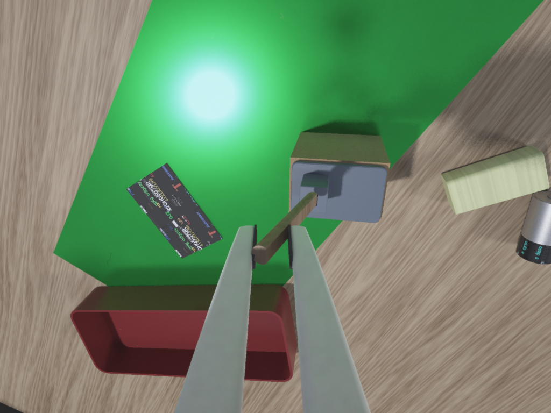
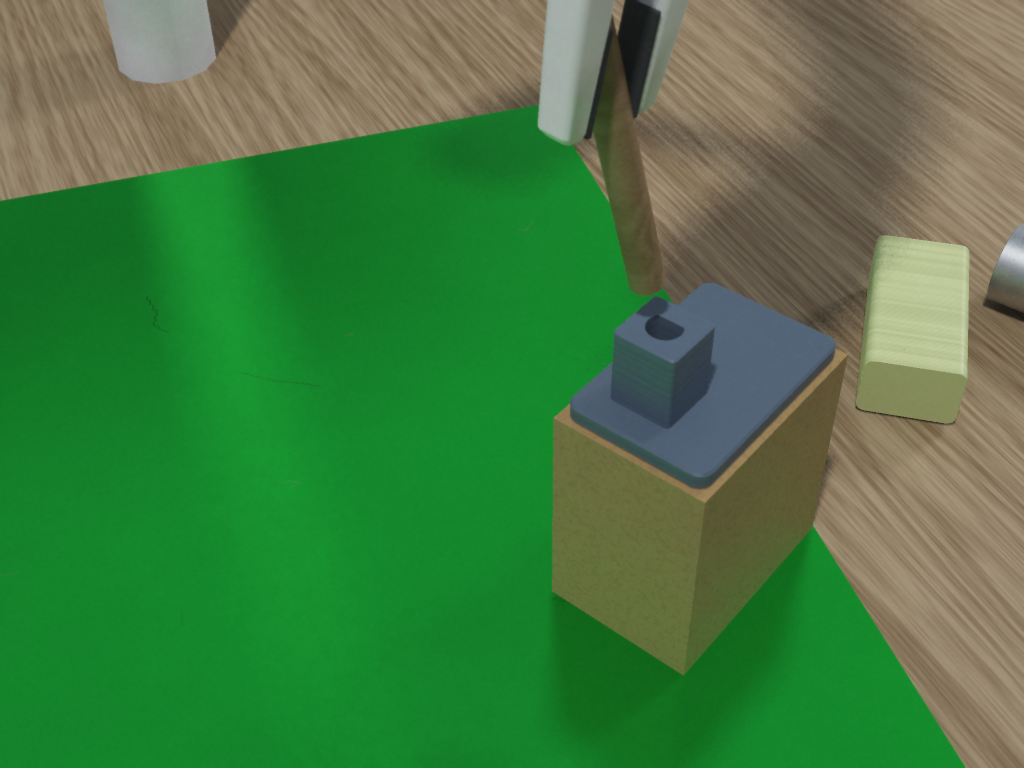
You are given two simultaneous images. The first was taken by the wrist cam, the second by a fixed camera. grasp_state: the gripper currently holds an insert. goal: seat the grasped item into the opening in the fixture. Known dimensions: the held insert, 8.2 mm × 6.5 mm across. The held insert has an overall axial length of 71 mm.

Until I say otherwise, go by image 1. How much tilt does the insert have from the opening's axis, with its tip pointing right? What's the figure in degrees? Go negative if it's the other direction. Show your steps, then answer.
Tip at [312, 198]
50 mm back along its center line: [280, 234]
If it were straight, that would be at [304, 247]
The difference has a component of 26.0 px left
At about 2.29 px/mm, that's 26.0 / 2.29 = 11.4 mm
Its rear end leans asin(11.4 / 50) = 13° that way, so its tip points right
=> +13
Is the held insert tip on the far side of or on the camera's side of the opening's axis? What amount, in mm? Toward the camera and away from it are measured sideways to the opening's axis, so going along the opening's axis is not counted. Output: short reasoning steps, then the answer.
Image 1: tip at [312, 198], opening at [313, 200]
Image 2: tip at [647, 281], opening at [664, 327]
Let g be the gap along the axis, d the offset away from image 1's camera, and s the offset to the right in image 1
s ≈ -0.3 mm
In image 1 it looks -0.6 mm out along the axis: 0.43 g + 0.9 d = -0.6
In image 2 it looks 9.6 mm out along the axis: 0.76 g - 0.4 d + 0.51 s = 9.6
Solving: g = 10.0 mm, d = -5.4 mm
=> Camera's side, 5.4 mm
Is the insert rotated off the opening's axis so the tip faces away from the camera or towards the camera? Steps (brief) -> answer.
Tip at [312, 198]
50 mm back along its center line: [280, 234]
If it were straight, that would be at [304, 247]
The difference has a component of 6.7 px towards the camera
At about 1.94 px/mm, that's 6.7 / 1.94 = 3.5 mm
Its rear end leans asin(3.5 / 50) = 4° that way, so its tip points away from the camera
=> Away
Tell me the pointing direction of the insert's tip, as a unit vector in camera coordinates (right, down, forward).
[0.39, -0.33, 0.86]
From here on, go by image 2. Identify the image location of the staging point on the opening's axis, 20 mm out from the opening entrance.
[670, 254]
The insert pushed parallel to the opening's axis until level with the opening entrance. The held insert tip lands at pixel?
[645, 316]
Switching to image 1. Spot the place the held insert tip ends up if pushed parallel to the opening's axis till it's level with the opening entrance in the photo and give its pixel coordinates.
[314, 191]
